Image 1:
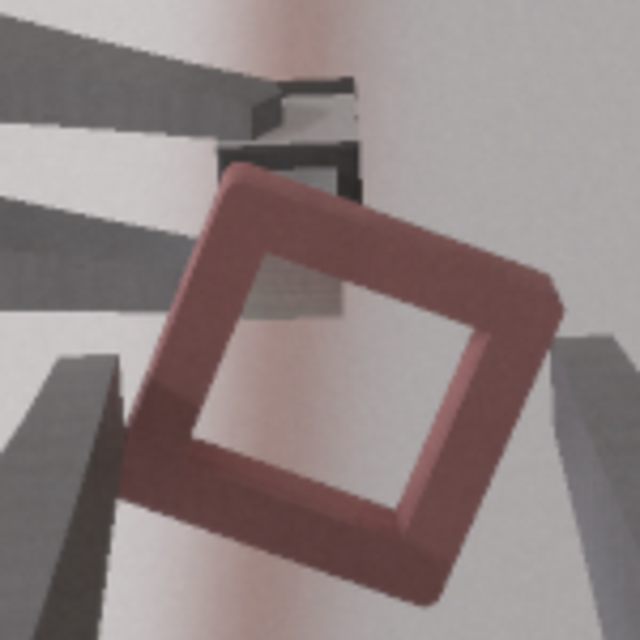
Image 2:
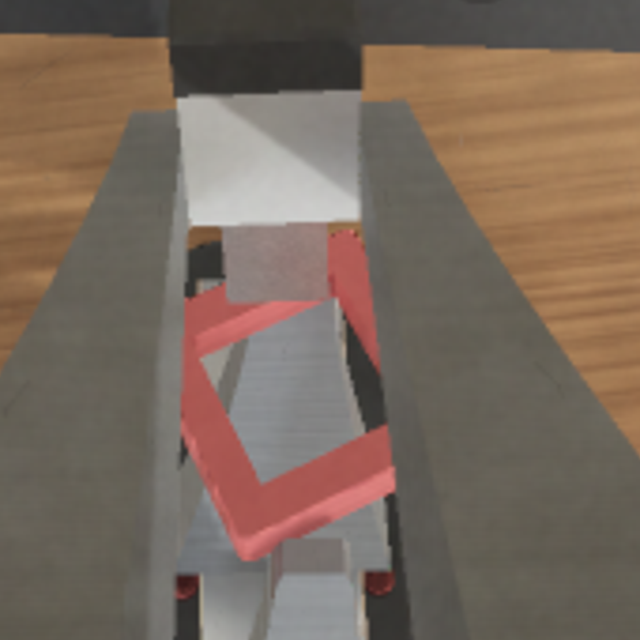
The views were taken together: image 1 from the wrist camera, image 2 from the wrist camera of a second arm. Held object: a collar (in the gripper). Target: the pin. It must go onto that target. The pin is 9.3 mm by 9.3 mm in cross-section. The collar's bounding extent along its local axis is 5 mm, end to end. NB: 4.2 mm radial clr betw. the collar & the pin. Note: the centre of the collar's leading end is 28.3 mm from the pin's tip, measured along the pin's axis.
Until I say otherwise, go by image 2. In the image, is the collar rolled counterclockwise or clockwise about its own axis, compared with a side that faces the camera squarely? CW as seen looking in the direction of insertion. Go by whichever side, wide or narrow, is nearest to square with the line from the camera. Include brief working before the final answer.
Across its leading end, its midline runs from (185, 427) to (409, 321)
Square to the camera, that would run from (174, 375) to (425, 371)
So it's rolled about 25° clockwise
Final answer: Clockwise
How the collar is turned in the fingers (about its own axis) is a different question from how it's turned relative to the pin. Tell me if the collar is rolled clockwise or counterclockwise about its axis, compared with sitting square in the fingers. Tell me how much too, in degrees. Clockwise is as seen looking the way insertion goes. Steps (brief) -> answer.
Across its leading end, its midline runs from (185, 427) to (409, 321)
Square in the fingers, that would run from (174, 378) to (425, 368)
So it's rolled about 24° clockwise
Final answer: Clockwise, 24 degrees
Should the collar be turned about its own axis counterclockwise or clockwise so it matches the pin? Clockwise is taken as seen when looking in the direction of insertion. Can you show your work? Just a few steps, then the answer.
Across its leading end, its midline runs from (185, 427) to (409, 321)
Matched to the pin, that would run from (174, 378) to (425, 368)
So it's rolled about 24° clockwise
Final answer: Counterclockwise
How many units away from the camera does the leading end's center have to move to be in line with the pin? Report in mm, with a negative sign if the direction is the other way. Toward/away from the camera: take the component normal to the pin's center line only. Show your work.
Image 2: leading end at (299, 373), pin at (275, 256)
Image 1: leading end at (331, 371), pin at (290, 270)
Let g be the gap along the axis, d the offset away from image 2's camera, and s the offset to the right in image 2
s ≈ 1.9 mm
In image 2 it looks 12.0 mm out along the axis: 0.52 g - 0.85 d + 0.01 s = 12.0
In image 1 it looks 3.1 mm across the axis (right is positive): 1.0 d - 0.07 s = 3.1
Solving: g = 28.3 mm, d = 3.2 mm
Final answer: -3.2
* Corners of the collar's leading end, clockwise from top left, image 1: (230, 155), (558, 276), (427, 577), (108, 463)
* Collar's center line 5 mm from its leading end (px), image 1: (334, 397)
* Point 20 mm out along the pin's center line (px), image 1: (290, 355)
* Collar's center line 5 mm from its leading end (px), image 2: (300, 395)
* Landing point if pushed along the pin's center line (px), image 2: (295, 225)
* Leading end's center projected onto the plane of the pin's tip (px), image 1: (325, 248)
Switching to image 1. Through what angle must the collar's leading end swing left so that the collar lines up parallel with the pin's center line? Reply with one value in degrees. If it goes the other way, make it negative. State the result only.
-1
